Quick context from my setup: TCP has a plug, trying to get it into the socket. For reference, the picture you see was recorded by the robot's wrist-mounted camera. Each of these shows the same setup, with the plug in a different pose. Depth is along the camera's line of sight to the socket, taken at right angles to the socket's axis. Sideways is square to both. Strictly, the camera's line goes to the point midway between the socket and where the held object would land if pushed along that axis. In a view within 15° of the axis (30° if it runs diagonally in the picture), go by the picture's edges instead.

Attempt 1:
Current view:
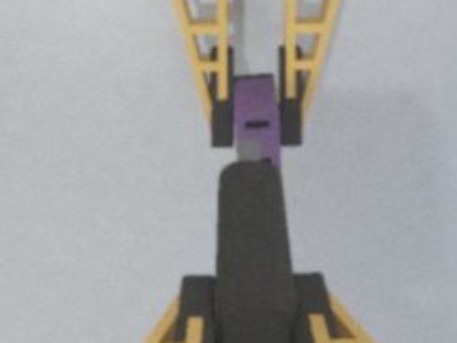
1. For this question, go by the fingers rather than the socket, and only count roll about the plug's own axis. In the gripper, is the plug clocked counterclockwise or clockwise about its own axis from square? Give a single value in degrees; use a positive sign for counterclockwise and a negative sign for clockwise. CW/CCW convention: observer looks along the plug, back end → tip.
0
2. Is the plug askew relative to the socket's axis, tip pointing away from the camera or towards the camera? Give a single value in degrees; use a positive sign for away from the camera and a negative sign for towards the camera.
0
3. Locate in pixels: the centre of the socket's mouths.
[258, 143]
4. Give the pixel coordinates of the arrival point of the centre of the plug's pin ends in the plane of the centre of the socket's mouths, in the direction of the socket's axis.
[246, 144]

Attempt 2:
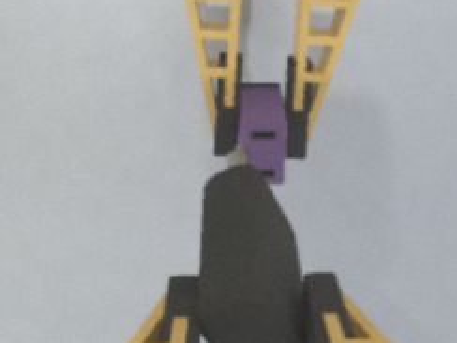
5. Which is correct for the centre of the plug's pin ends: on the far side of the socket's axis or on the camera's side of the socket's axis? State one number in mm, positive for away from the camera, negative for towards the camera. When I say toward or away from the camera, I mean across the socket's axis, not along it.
+2
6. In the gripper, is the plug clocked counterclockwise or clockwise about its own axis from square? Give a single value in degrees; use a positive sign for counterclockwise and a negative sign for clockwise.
+27
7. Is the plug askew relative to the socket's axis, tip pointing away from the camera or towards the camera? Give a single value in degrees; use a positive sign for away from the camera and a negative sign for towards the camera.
+3
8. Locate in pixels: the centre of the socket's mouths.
[262, 154]
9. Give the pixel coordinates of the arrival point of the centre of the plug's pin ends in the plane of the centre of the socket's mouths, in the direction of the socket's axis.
[247, 161]

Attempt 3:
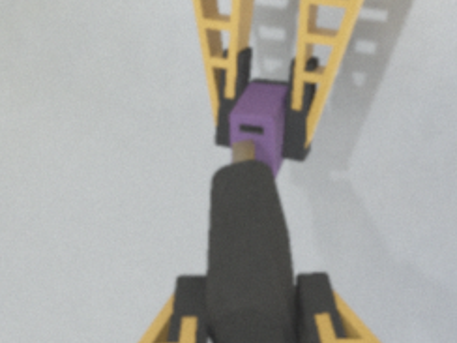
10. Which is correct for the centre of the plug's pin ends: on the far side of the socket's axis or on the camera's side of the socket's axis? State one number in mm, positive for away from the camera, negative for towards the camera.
+1
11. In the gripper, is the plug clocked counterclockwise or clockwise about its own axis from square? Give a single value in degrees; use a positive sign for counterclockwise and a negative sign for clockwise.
+14
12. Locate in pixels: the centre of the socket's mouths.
[252, 149]
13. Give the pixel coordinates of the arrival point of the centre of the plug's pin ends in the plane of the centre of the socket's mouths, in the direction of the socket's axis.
[252, 153]

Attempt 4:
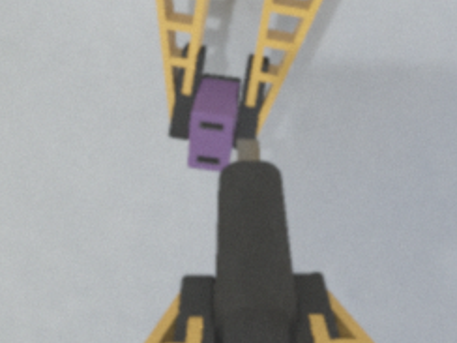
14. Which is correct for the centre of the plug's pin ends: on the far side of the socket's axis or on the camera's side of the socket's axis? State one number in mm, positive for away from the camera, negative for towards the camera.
-9
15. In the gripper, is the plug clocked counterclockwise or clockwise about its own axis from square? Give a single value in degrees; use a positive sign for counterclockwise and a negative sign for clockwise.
0
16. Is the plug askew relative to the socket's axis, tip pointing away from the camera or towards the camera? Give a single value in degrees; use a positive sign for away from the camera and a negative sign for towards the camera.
+4
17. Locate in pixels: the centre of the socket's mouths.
[209, 143]
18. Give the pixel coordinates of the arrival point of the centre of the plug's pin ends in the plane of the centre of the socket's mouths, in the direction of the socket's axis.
[252, 127]

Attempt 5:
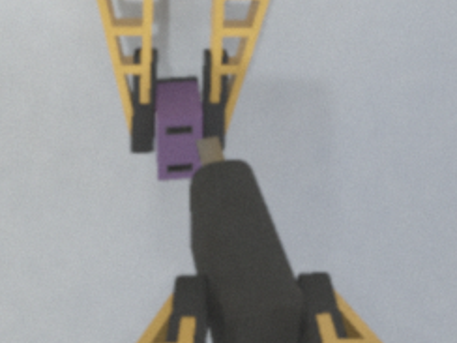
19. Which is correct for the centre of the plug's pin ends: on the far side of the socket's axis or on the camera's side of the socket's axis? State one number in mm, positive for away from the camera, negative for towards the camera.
-1
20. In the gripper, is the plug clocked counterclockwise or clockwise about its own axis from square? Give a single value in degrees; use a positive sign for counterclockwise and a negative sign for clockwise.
0
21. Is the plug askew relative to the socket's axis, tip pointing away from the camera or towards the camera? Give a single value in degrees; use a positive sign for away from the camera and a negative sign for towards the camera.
-2
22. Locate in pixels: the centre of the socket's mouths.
[179, 149]
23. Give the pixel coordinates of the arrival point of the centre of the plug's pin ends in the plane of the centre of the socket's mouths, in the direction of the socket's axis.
[204, 144]
